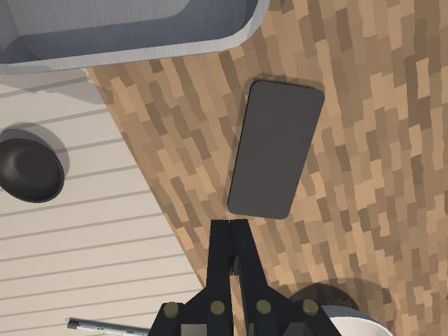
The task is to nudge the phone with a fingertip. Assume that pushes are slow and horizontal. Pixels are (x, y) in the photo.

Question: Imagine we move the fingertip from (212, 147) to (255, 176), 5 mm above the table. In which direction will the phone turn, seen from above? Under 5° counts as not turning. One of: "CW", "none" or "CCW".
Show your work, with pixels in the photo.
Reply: In the photo, it goes mostly right.
The center of mass is at (271, 156).
The push's line passes below the center of mass.
Pushing right, below the center of mass, turns it counterclockwise.
Answer: CCW
